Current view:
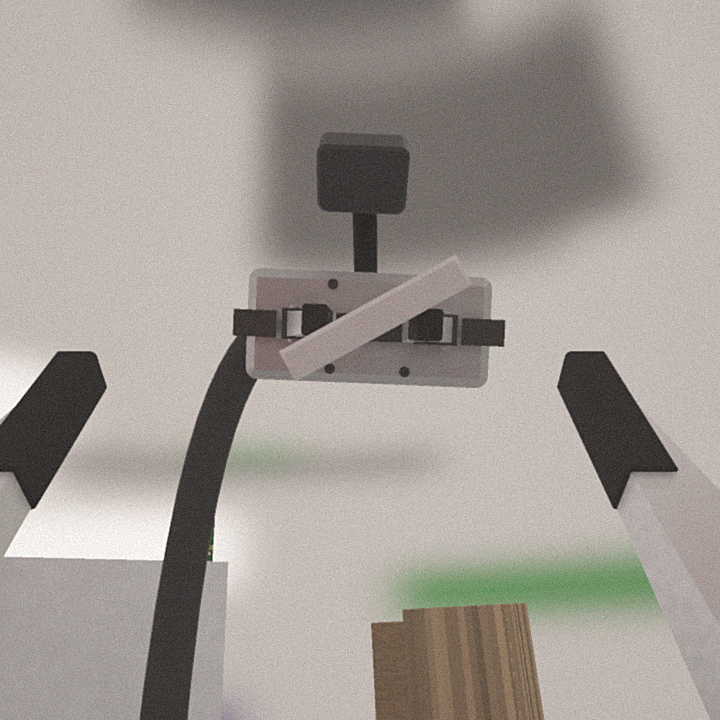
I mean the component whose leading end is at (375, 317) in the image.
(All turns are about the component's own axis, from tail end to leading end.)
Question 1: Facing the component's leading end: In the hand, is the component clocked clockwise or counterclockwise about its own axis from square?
counterclockwise

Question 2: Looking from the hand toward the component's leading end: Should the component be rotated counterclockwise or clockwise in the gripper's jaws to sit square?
counterclockwise

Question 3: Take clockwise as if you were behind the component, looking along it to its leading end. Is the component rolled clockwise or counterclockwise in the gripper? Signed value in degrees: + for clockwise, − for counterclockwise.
31.1
